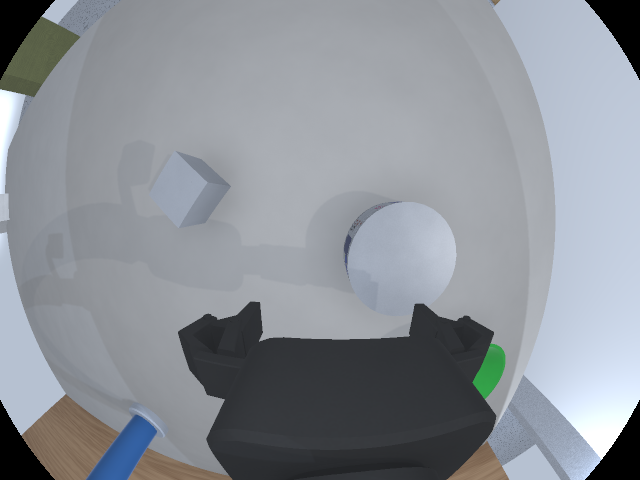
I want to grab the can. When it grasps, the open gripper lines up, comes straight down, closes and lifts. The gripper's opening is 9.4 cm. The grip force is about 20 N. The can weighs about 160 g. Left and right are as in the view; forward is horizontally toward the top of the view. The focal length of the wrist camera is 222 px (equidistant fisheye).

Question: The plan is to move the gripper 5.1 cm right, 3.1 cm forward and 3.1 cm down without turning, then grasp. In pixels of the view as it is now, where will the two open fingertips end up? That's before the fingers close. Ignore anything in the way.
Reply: [342, 257] and [459, 258]

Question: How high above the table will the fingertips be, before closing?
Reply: 3.2 cm

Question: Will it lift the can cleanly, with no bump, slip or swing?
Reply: Yes

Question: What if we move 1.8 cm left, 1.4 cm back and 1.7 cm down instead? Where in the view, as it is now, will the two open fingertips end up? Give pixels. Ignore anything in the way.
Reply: [245, 322] and [376, 327]

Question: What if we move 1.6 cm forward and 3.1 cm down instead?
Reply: [270, 278] and [399, 280]

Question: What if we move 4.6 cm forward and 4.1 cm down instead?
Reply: [272, 235] and [398, 238]

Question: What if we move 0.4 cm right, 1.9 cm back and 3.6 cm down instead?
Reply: [280, 316] and [397, 317]
